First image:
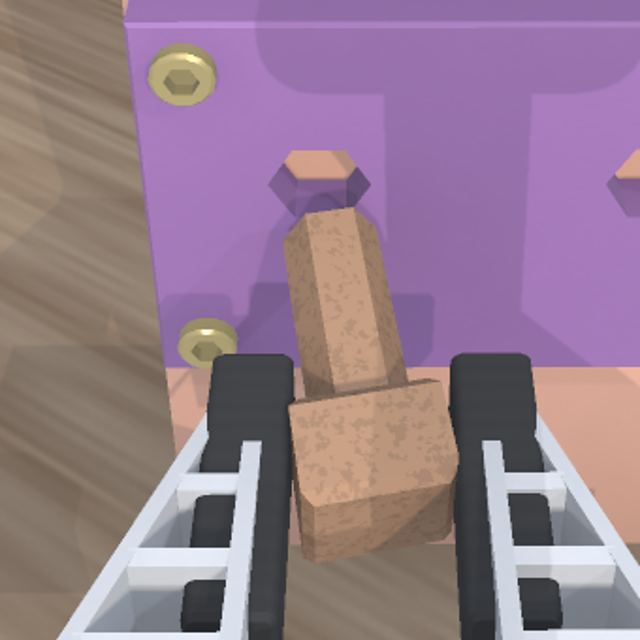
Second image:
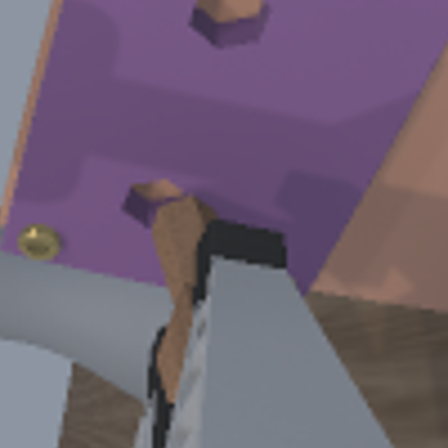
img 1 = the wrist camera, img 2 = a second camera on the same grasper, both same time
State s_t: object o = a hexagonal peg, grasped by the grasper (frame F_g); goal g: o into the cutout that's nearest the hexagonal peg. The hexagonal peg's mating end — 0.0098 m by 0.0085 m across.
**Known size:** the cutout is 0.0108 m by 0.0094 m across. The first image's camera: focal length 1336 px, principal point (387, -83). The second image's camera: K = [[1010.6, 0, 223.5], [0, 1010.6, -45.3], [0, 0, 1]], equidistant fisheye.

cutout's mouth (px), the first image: (319, 184)
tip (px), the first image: (329, 234)
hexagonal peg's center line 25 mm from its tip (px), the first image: (371, 469)
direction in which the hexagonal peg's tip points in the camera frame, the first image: [-0.18, -0.67, 0.72]
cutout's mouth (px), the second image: (157, 204)
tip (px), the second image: (183, 221)
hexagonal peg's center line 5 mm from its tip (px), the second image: (191, 243)
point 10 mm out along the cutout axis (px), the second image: (154, 255)
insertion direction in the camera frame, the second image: [-0.01, -0.52, 0.85]
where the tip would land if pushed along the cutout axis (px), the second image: (183, 205)
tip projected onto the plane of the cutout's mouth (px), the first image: (330, 211)
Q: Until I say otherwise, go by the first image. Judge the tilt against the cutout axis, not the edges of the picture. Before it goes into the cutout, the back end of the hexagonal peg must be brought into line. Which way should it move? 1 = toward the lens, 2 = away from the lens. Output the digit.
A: 1
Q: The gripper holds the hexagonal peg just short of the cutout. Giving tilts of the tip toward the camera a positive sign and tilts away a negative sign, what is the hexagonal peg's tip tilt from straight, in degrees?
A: +11°
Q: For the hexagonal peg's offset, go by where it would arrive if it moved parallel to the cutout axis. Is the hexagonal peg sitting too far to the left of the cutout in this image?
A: No
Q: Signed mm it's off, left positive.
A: -1.3 mm
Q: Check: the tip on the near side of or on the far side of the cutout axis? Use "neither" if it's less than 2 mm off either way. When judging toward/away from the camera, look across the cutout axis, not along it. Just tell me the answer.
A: far side
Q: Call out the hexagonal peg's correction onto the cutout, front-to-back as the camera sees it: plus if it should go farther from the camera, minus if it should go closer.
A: -3.7 mm
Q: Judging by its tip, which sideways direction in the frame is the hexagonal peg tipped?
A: Left
